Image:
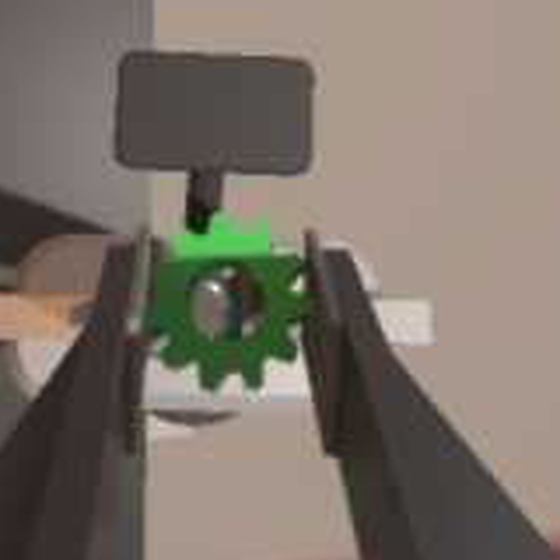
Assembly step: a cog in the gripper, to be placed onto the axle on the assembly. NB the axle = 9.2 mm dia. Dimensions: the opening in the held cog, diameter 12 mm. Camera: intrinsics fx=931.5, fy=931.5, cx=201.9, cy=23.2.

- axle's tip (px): [200, 309]
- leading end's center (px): [229, 308]
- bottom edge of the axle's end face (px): [200, 333]
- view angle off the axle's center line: 3°
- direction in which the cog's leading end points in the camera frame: [0.08, 0.40, 0.91]
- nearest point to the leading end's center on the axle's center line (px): [200, 308]
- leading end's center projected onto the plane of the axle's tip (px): [229, 308]
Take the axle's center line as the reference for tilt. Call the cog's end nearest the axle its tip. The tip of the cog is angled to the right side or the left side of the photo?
It is angled to the right side.
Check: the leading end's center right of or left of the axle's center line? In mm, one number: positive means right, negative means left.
5
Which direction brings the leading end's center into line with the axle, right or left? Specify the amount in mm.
left, 5 mm
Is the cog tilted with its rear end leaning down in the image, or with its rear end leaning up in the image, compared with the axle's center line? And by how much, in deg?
up, 4°
